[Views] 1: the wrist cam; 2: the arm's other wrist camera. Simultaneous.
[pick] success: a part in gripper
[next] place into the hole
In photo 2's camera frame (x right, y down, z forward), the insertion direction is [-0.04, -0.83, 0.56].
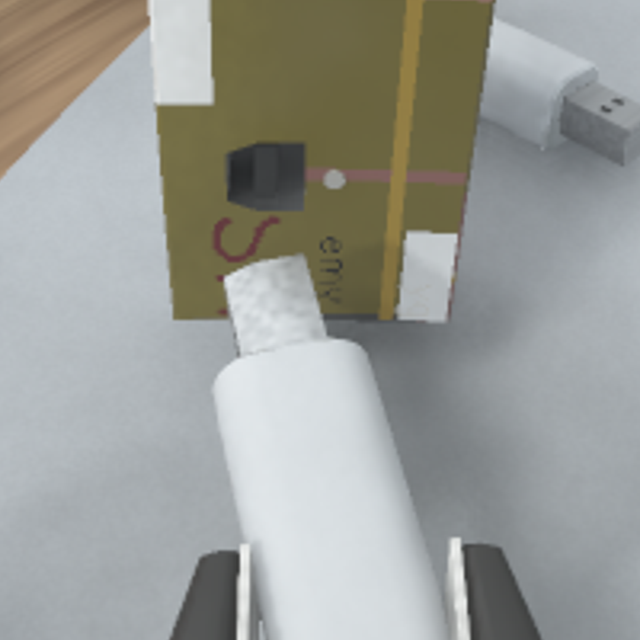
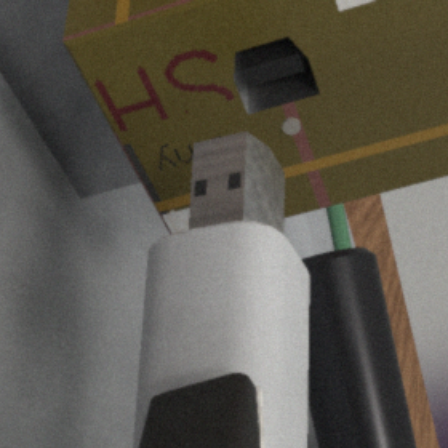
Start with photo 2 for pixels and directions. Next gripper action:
Swing the part's rear end 3° to the right and 14° nearer to the camera, pivoting on its tip. Roll it 3° clockwise, as seen from its rear end. Shift the part 4.1 mm to the right and 1.6 mm nearer to the camera. Then guide it straight in.
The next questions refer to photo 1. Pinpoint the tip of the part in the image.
(265, 288)
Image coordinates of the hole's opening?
(265, 177)
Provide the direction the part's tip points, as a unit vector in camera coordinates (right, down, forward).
[-0.26, -0.87, 0.41]
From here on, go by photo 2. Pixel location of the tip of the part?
(234, 157)
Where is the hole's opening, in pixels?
(272, 75)
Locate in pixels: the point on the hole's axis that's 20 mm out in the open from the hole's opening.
(278, 204)
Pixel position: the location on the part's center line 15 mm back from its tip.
(229, 288)
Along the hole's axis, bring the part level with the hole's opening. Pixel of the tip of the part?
(234, 89)
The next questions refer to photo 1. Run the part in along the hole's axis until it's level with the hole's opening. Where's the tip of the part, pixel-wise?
(268, 213)
